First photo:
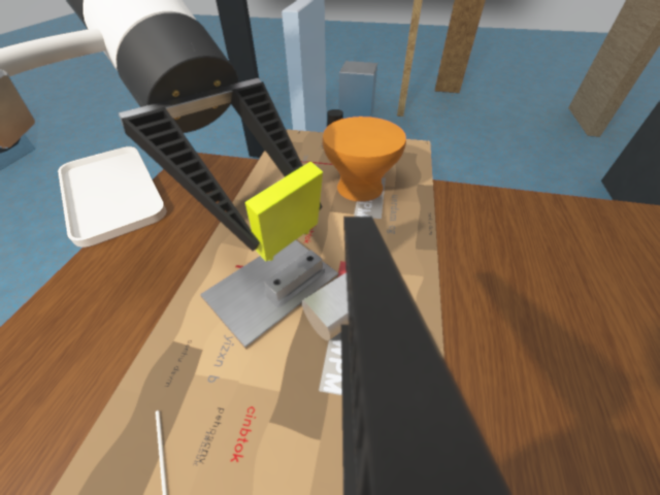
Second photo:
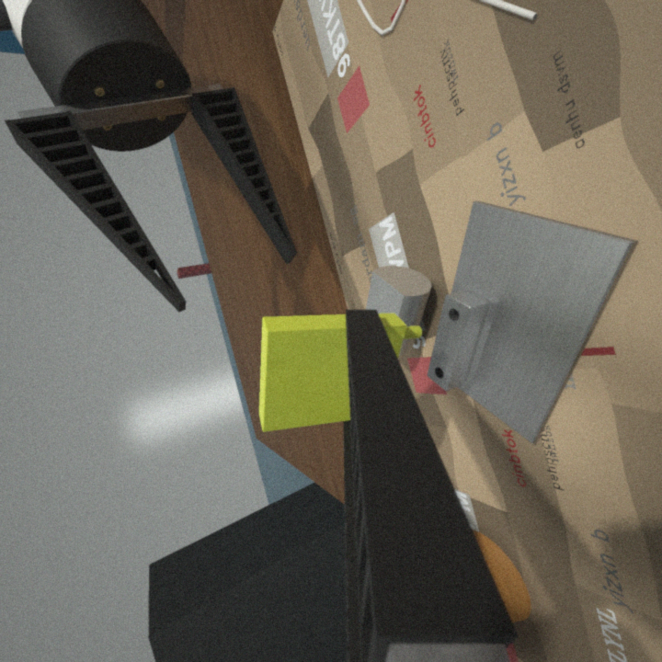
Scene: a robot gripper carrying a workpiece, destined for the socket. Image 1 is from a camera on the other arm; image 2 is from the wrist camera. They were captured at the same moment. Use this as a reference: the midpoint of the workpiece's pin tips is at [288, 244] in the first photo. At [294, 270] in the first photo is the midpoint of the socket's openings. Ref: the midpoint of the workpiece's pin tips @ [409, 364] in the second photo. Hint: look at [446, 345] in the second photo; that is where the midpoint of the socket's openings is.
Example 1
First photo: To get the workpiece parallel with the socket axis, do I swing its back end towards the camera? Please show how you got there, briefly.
If it were straight, the workpiece would be seen about 44° from end-on
It's seen about 30° from end-on
Its back end leans 44 - 30 = 14° towards the camera, so its tip points away from the camera
Answer: No
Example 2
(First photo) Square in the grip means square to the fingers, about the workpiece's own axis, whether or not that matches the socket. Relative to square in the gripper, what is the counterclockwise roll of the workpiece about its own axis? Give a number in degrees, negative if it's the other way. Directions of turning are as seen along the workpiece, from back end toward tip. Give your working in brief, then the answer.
Across its tip, its midline runs from [267, 260] to [308, 230]
Square in the fingers, that would run from [266, 259] to [308, 230]
So it's rolled about 1° counterclockwise
Answer: +1
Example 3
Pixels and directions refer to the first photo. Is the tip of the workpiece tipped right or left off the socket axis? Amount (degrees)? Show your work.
Tip at [288, 244]
50 mm back along its center line: [286, 209]
If it were straight, that would be at [281, 197]
The difference has a component of 3.7 px right
At about 1.4 px/mm, that's 3.7 / 1.4 = 2.6 mm
Its back end leans asin(2.6 / 50) = 3° that way, so its tip points left
Answer: Left, 3 degrees
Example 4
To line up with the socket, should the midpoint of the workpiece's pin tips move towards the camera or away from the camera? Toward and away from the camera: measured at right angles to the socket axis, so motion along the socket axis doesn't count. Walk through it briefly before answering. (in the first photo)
The first photo: tip at [288, 244], socket at [294, 270]
The second photo: tip at [409, 364], socket at [446, 345]
Let g be the gap along the axis, d the offset away from the first photo's camera, and s the offset to the right in the first photo
s ≈ -1.9 mm
In the first photo it looks 21.9 mm out along the axis: 0.64 g + 0.77 d = 21.9
In the second photo it looks 20.2 mm out along the axis: 0.72 g - 0.12 d + 0.68 s = 20.2
Solving: g = 30.4 mm, d = 3.2 mm
Answer: Towards
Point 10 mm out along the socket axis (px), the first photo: [293, 262]
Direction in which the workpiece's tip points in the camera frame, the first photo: [-0.09, 0.49, 0.86]
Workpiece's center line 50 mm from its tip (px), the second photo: [316, 372]
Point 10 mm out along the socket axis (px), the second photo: [433, 350]
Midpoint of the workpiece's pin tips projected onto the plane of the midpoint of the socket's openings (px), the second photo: [451, 349]
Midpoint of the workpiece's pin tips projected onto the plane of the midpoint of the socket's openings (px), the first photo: [291, 267]
